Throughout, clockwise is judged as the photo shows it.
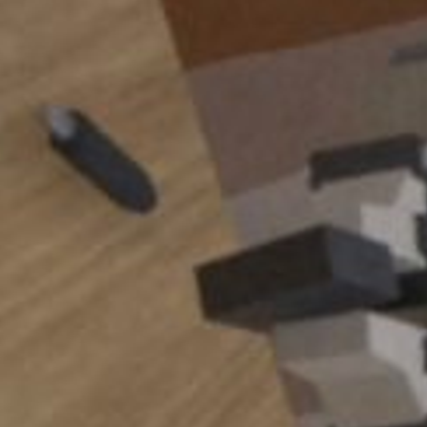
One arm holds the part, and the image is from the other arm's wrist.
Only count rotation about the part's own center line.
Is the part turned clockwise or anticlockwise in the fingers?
anticlockwise
